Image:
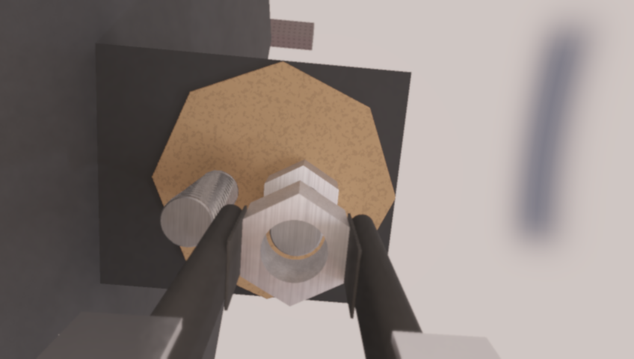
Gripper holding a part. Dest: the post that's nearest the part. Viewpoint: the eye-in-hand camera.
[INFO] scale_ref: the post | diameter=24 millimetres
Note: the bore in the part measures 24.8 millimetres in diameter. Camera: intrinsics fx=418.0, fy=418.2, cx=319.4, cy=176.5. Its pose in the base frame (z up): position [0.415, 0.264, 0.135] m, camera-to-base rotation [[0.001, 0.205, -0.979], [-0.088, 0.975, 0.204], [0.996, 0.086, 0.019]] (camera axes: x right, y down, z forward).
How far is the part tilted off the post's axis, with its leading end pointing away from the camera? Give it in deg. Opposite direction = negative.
-1.4
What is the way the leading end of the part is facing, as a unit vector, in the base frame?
[-1.00, -0.03, -0.03]
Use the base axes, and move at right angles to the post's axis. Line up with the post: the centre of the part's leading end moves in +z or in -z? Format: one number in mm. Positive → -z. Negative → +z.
0.2
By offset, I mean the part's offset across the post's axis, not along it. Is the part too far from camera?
No
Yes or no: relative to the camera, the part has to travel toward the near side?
No
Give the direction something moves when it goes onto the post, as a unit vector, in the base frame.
[-1.00, 0.00, 0.00]
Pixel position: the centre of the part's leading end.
(295, 231)
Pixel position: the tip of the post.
(295, 231)
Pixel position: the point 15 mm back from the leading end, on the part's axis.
(294, 246)
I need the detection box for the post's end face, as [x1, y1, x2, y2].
[270, 207, 321, 255]
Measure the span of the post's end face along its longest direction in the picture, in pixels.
50
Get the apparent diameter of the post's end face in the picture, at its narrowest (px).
47
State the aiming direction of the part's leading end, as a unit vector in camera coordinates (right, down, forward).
[-0.03, -0.23, 0.97]
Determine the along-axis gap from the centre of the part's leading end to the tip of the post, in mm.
7.9
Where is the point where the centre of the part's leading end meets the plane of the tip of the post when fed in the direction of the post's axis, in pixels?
(296, 225)
